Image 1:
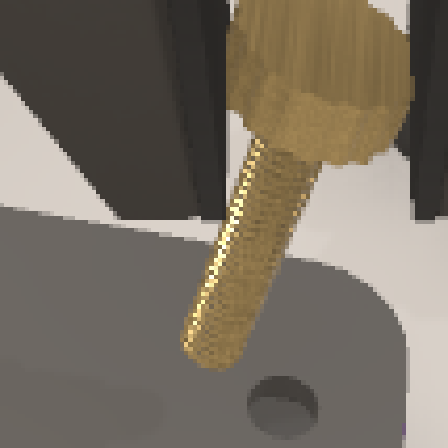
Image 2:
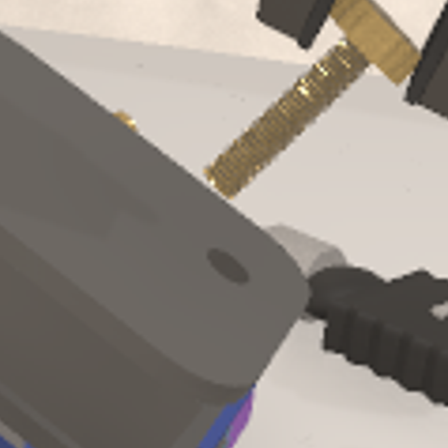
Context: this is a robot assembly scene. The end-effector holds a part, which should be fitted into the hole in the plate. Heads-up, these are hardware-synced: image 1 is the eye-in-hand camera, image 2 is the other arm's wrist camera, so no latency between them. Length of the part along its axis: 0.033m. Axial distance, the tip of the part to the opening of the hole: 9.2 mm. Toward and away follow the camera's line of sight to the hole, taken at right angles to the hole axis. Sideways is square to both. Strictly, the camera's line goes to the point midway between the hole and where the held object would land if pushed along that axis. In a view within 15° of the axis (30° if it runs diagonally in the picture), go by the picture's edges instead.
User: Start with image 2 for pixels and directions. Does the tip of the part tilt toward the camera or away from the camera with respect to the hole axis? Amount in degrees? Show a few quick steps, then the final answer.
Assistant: If it were straight, the part would be seen about 68° from end-on
It's seen about 77° from end-on
Its rear end leans 77 - 68 = 9° away from the camera, so its tip points toward the camera
Final answer: 9° toward
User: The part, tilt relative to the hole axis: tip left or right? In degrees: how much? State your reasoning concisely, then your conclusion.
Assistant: Tip at (217, 184)
30 mm back along its center line: (373, 35)
If it were straight, that would be at (340, 13)
The difference has a component of 39.0 px right
At about 7.56 px/mm, that's 39.0 / 7.56 = 5.2 mm
Its rear end leans asin(5.2 / 30) = 10° that way, so its tip points left
Final answer: 10° left
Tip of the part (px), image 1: (210, 346)
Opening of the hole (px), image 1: (283, 406)
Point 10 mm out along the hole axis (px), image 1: (297, 348)
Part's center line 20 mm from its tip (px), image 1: (276, 180)
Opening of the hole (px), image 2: (228, 266)
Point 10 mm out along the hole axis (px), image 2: (267, 214)
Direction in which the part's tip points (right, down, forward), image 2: [-0.66, 0.65, 0.38]
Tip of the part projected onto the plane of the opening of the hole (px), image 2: (182, 233)
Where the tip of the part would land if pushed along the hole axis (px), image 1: (202, 400)
